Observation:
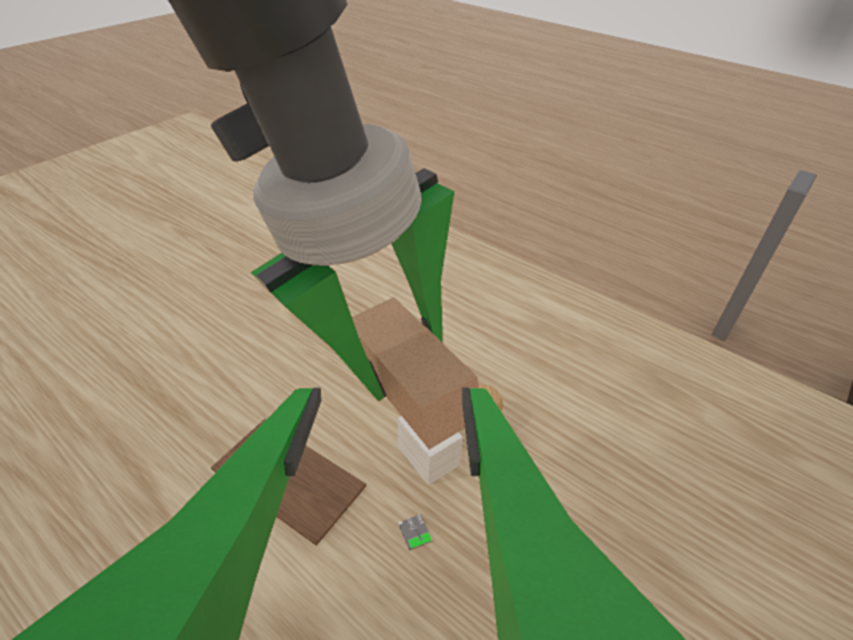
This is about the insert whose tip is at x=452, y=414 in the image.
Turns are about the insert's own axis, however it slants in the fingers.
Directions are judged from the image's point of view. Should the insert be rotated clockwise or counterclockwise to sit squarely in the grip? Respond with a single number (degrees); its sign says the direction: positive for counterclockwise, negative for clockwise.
8

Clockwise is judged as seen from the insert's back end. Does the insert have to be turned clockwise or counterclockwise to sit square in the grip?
clockwise

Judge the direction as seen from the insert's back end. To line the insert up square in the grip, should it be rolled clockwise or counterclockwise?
clockwise
